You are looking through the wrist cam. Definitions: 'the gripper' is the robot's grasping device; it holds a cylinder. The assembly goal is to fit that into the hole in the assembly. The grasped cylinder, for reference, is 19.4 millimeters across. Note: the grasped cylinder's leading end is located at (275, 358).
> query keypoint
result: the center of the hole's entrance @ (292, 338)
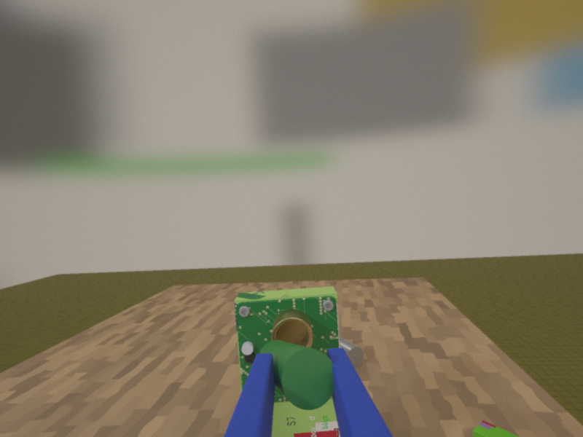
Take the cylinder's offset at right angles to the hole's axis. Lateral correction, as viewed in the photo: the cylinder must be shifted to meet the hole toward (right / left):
Right
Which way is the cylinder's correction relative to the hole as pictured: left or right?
Right
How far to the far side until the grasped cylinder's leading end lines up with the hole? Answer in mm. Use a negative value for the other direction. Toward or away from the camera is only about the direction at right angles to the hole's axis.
-7
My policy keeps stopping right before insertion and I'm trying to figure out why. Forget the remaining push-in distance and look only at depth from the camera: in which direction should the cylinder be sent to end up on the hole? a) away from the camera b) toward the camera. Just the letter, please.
b
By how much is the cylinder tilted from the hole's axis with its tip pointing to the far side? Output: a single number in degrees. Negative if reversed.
21
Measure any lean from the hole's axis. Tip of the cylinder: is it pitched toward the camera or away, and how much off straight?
Away, 21°
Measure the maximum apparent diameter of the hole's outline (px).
34 px
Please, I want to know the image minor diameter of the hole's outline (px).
33 px
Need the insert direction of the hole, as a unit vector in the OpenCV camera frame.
[-0.02, -0.05, 1.00]
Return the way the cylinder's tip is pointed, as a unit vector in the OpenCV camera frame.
[-0.21, 0.30, 0.93]
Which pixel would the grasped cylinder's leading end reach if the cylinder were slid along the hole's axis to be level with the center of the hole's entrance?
(276, 350)
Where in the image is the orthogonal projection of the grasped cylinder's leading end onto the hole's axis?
(292, 345)
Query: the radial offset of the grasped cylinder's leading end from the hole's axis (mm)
12 mm
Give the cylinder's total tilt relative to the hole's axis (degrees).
23°
